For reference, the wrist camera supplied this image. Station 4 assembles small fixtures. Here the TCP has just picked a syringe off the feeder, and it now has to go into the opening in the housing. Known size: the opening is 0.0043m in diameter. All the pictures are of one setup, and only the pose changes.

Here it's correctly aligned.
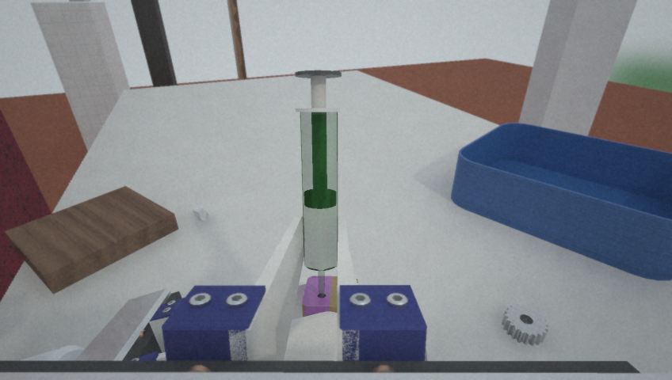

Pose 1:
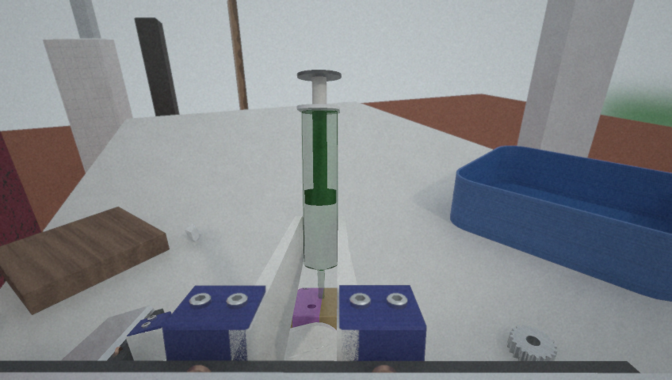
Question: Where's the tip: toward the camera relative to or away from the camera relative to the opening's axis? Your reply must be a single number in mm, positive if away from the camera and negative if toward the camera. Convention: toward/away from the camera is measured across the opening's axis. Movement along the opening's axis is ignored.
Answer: 8.6

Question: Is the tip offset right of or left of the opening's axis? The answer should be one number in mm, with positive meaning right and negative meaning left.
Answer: 4.8

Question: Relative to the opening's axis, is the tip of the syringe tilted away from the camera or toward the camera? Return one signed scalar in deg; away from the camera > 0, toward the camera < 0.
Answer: 0.0
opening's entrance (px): (311, 306)

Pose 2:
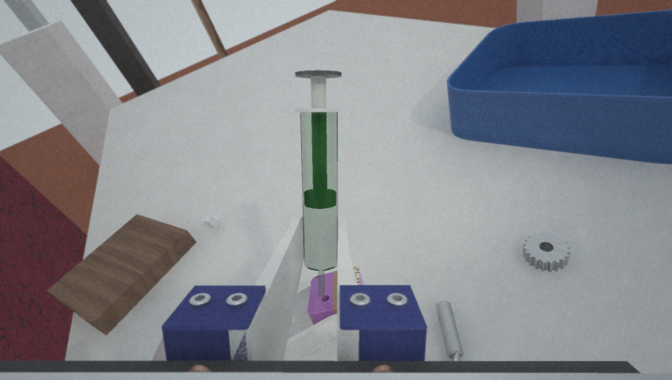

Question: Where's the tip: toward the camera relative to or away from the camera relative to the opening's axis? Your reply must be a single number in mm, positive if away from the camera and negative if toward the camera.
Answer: -0.7

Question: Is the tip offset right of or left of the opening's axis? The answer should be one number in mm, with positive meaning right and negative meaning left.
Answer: -1.2

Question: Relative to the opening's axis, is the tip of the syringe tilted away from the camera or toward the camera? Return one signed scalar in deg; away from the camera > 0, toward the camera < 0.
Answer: -4.5
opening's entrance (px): (325, 298)

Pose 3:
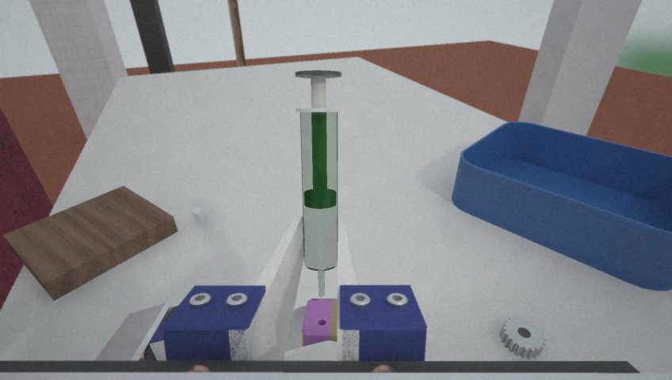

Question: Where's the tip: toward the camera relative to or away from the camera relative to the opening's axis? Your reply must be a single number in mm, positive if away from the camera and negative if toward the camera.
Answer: 3.9

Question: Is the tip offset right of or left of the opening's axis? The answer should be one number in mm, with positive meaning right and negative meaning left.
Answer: 0.0

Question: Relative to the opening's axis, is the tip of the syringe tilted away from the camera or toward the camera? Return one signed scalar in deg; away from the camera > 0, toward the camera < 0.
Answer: -2.9
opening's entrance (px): (321, 322)

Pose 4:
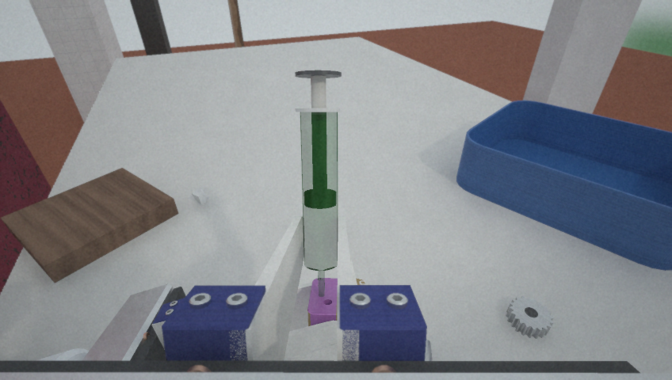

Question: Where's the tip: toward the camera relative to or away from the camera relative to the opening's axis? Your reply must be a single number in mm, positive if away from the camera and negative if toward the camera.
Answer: 5.1

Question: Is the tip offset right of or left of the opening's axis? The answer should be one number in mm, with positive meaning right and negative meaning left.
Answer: -3.0

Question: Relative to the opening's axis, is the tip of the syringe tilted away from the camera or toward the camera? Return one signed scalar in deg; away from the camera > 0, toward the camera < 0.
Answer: -5.4
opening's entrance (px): (327, 302)

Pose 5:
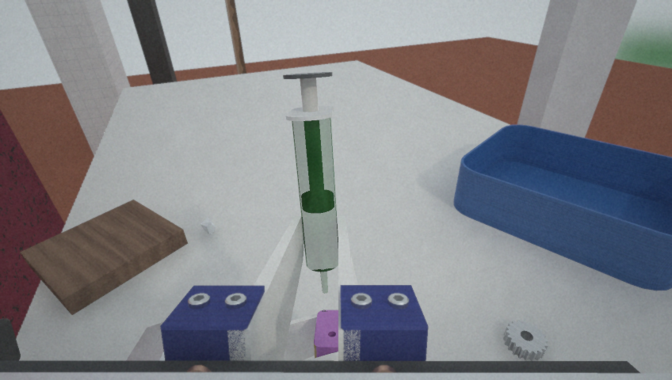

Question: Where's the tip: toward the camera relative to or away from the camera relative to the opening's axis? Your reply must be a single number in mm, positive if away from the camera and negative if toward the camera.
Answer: 1.6

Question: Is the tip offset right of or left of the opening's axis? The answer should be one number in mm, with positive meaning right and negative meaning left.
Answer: -2.8

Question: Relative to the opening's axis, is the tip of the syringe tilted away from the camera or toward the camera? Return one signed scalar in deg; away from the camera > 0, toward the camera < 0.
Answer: 4.2
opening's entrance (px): (332, 334)

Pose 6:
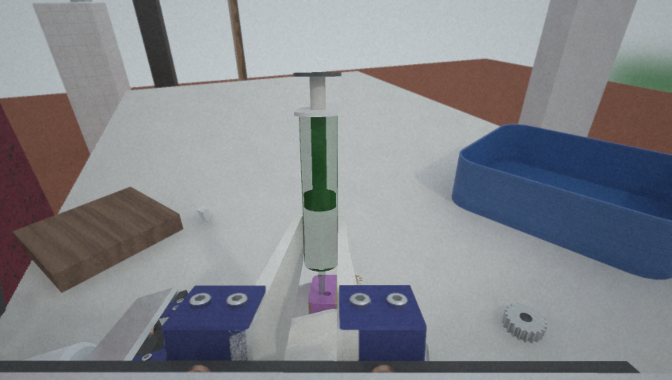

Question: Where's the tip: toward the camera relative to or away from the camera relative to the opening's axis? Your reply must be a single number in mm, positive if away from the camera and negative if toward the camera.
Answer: -2.5

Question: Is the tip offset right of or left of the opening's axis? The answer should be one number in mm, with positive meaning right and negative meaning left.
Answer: -2.7

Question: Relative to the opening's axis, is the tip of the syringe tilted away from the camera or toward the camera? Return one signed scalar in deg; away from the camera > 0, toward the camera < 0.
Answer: 4.5
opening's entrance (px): (327, 293)

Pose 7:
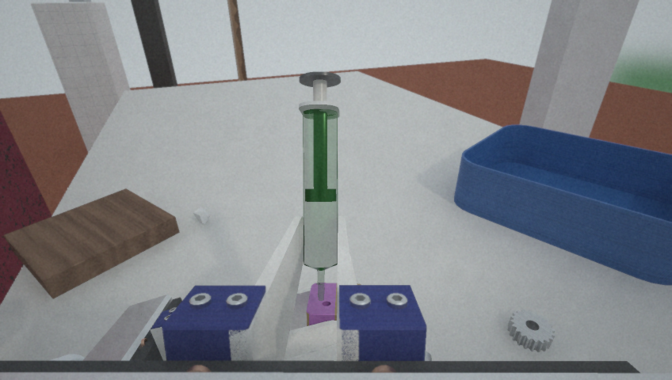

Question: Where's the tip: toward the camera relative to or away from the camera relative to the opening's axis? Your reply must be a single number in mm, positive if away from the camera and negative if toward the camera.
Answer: -2.9

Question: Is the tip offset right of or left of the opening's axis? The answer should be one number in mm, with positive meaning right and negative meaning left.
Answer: -2.6

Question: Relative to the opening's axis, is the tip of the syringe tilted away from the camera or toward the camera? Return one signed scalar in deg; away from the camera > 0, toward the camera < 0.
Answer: -12.8
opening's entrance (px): (326, 303)
